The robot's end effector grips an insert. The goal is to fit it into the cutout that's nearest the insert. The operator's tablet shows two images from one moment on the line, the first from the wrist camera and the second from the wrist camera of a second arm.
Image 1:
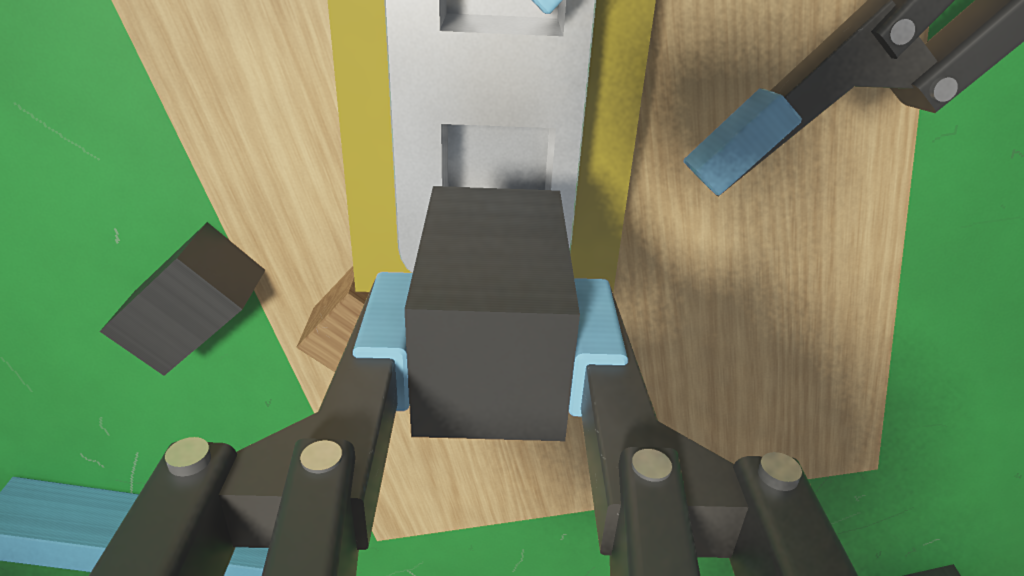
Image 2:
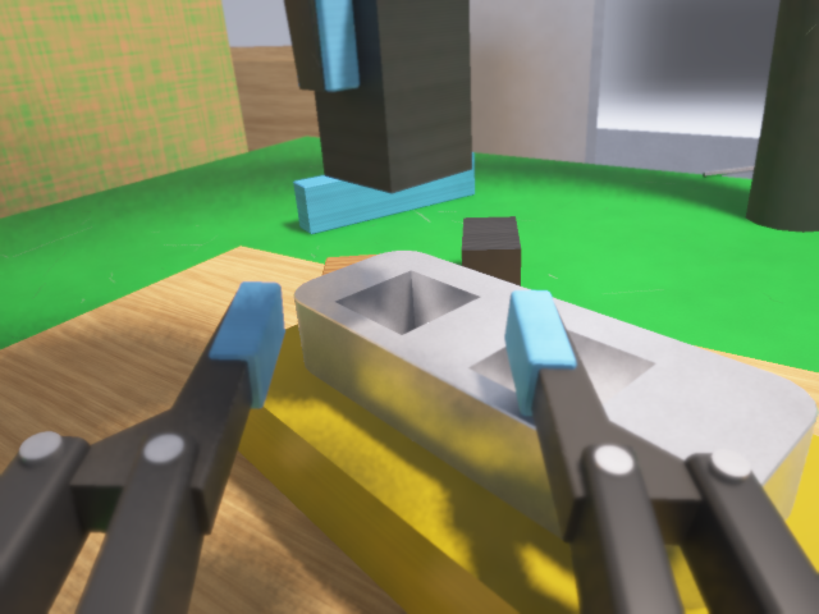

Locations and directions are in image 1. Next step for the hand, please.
It's lined up and straight, so slide it straight in.
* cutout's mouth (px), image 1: x=496, y=179
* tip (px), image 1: x=494, y=244
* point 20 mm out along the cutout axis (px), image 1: x=495, y=216
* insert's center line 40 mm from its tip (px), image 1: x=490, y=371
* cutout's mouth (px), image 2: x=407, y=299
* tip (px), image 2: x=397, y=172
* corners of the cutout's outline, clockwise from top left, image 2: x=334, y=301, x=411, y=270, x=481, y=296, x=402, y=335
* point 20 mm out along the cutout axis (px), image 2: x=401, y=224
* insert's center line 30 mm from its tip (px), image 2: x=387, y=32
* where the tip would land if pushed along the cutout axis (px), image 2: x=407, y=299
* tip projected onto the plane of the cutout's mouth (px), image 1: x=496, y=179
